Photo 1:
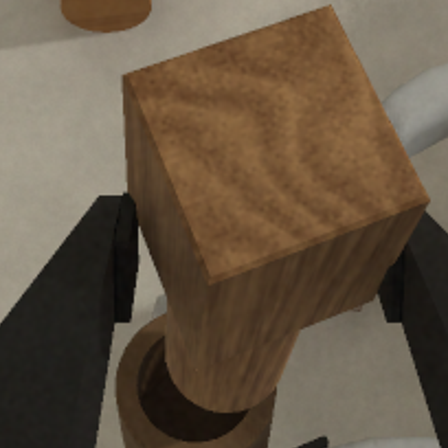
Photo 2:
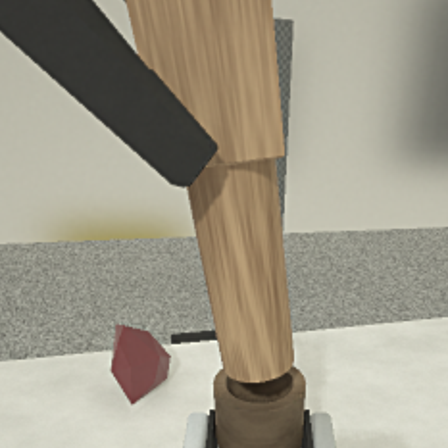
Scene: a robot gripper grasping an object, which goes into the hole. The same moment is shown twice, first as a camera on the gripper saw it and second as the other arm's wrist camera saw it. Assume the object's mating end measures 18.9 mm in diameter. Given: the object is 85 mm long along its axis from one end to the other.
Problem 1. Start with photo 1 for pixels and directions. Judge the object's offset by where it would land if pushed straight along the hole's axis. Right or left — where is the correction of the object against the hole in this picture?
Left
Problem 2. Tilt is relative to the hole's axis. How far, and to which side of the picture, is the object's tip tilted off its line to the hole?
2° to the left
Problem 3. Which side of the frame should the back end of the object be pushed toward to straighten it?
Left
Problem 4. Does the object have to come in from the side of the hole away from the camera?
Yes
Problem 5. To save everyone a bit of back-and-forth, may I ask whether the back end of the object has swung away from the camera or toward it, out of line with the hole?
Toward
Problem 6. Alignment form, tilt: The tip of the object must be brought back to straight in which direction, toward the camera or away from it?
The tip must be brought back 7° toward the camera.
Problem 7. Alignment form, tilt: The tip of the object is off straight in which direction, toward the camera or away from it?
The tip is off straight by 7° away from the camera.
